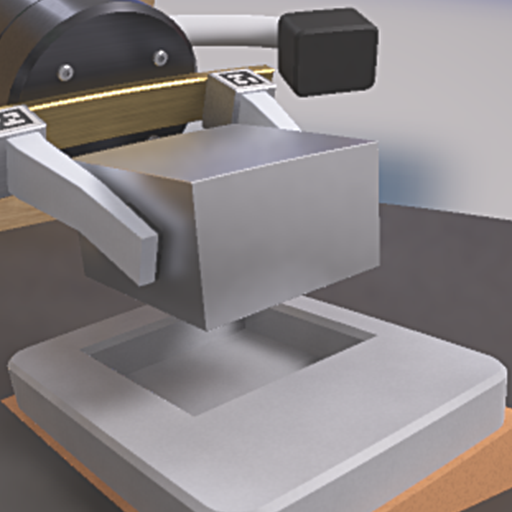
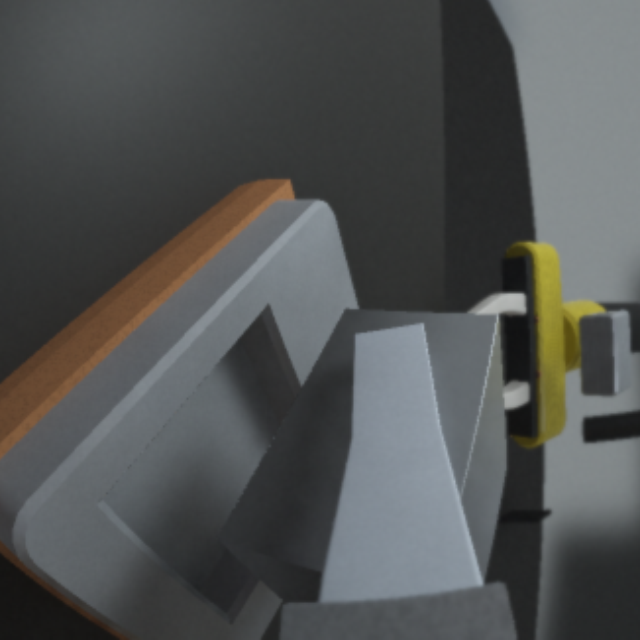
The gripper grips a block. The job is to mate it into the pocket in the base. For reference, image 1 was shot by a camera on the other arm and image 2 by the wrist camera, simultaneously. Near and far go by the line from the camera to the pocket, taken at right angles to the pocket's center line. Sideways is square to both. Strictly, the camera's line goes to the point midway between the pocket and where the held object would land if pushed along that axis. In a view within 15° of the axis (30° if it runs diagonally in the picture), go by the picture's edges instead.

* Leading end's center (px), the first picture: (228, 269)
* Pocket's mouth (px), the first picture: (222, 341)
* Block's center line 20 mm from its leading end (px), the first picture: (222, 200)
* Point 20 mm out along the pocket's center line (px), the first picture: (214, 276)
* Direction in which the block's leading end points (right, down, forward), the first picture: [0.07, 0.86, 0.50]
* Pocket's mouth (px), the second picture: (245, 478)
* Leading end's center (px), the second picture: (330, 485)
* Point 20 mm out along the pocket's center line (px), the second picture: (316, 501)
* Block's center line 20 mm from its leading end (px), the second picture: (416, 500)
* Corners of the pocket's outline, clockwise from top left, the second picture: (267, 313), (326, 457), (232, 616), (108, 503)
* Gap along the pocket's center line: 22.3 mm
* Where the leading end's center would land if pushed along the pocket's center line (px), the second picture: (251, 461)
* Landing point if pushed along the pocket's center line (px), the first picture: (236, 343)
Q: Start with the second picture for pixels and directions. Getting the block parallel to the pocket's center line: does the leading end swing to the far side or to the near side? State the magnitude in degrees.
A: 1° to the far side
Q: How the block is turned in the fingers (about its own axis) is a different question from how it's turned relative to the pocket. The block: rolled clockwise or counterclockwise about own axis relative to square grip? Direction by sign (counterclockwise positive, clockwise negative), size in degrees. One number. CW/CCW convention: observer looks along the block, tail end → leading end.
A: 2
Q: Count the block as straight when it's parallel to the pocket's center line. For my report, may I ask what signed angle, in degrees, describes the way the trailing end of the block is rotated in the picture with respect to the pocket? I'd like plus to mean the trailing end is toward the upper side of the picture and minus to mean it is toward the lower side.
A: +3°
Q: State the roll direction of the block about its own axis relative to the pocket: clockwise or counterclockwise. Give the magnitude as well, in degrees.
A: 2° counterclockwise
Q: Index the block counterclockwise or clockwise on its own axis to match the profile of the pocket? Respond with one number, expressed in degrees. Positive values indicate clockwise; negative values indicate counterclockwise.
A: 2
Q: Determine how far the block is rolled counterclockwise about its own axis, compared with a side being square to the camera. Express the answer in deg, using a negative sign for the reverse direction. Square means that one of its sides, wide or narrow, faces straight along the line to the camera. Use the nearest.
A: -26
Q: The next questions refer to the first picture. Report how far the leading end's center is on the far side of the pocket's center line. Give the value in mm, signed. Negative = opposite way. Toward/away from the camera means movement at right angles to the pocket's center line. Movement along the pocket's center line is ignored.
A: -2.4
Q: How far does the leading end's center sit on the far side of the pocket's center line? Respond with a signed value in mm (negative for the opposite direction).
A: -2.4
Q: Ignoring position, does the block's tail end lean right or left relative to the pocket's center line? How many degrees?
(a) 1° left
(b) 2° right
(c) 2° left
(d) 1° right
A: b
